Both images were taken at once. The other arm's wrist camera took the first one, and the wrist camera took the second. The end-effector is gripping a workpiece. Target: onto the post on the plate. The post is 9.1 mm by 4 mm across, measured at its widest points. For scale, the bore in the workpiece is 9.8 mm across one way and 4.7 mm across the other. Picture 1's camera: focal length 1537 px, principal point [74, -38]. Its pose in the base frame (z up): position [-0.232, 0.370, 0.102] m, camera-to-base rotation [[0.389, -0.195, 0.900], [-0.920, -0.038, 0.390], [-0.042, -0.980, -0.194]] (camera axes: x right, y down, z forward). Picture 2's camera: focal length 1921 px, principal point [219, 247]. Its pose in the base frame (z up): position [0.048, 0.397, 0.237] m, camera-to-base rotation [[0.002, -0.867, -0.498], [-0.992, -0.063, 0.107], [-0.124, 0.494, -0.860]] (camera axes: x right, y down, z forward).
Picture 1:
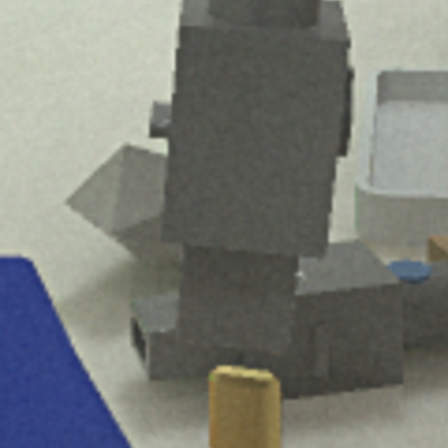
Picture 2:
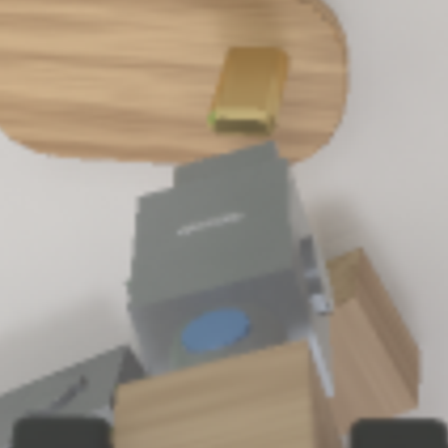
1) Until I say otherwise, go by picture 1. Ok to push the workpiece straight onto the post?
Not yet. Swing the workpiece's rear end 6° left and 2° farther from the camera, pivoting on its leading end. Roll it 17° clockwise, as seen from its rear end. Shift the workpiece 1.4 mm right and 3.9 mm farther from the camera. Then slide it straight on.
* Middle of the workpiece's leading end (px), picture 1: [231, 332]
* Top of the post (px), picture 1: [244, 372]
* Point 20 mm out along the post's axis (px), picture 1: [240, 218]
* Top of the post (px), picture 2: [240, 126]
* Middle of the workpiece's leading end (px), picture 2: [232, 180]
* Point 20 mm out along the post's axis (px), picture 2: [221, 199]
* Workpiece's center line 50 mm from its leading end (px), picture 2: [231, 406]
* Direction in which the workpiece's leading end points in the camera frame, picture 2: [0.01, -0.50, 0.87]
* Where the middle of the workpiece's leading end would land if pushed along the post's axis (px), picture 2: [239, 155]
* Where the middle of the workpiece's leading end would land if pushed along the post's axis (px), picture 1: [232, 387]
